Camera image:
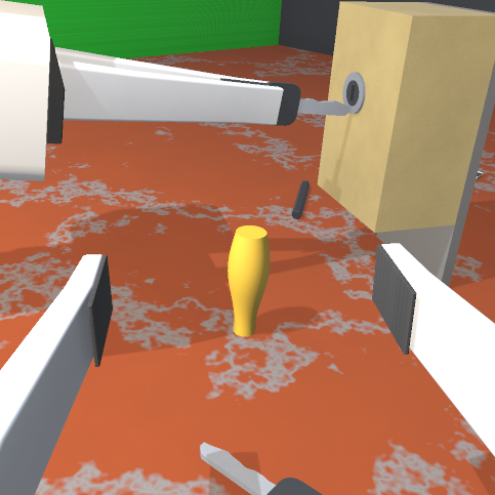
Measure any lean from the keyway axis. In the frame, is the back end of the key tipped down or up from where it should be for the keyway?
up
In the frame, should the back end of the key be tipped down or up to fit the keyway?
down
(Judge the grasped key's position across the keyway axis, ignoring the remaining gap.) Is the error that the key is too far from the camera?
Yes
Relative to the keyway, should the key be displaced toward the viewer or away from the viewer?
Toward the viewer
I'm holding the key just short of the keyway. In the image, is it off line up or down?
down
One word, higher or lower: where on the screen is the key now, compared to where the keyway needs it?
lower
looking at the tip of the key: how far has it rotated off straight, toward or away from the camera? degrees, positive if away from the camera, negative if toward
+5°
